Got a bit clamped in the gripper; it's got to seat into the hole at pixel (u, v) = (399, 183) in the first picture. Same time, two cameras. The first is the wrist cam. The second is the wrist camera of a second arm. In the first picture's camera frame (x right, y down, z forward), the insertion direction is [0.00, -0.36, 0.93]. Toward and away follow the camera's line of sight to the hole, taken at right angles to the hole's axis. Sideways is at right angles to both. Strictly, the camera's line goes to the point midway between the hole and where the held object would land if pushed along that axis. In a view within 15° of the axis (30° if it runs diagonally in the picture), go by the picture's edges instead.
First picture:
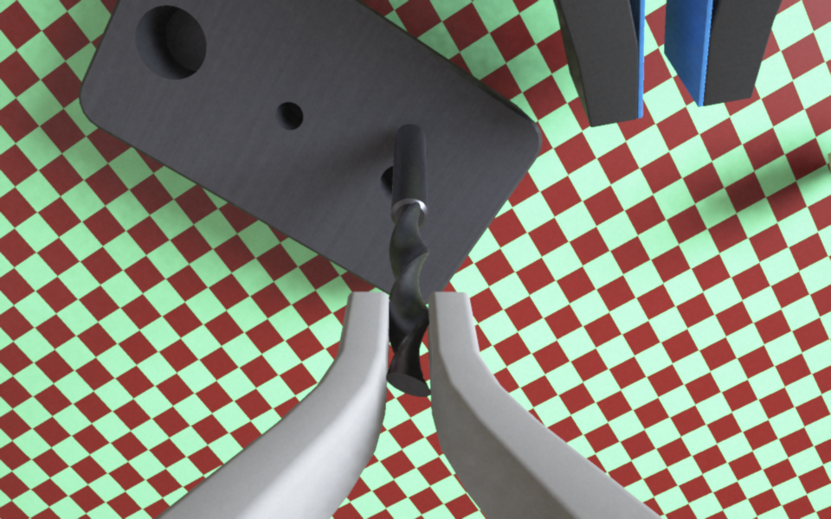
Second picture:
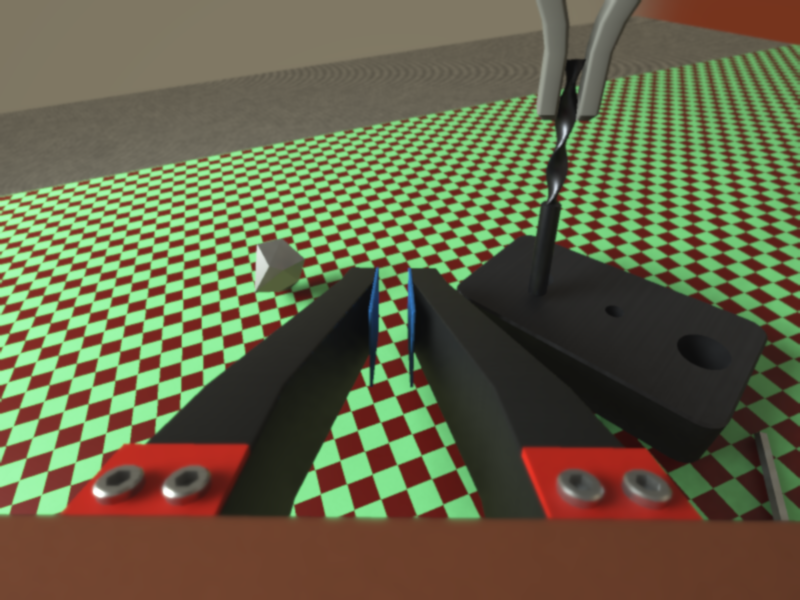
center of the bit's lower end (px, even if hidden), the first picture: (410, 136)
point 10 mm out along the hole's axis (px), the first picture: (398, 195)
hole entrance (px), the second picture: (541, 278)
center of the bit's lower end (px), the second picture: (536, 293)
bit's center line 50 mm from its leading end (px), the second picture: (559, 151)
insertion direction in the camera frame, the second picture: [0.06, 0.75, 0.66]
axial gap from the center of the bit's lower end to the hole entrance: 2 mm
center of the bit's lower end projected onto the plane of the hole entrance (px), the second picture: (536, 296)
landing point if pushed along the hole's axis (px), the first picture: (410, 135)
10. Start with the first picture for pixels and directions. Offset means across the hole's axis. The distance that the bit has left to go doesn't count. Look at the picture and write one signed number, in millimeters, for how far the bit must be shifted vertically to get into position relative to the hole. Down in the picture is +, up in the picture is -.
+11 mm
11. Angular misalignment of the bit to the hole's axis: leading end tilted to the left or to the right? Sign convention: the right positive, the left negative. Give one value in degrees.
0
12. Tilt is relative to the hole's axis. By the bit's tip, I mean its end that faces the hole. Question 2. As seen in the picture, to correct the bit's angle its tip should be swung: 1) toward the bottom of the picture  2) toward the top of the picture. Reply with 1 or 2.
1
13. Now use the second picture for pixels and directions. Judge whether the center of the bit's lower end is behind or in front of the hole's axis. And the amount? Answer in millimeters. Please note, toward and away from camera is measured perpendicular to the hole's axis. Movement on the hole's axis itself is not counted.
in front, 11 mm
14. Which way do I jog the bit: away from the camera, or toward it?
away
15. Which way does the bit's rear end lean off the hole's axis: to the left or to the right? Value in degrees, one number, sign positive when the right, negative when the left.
-2
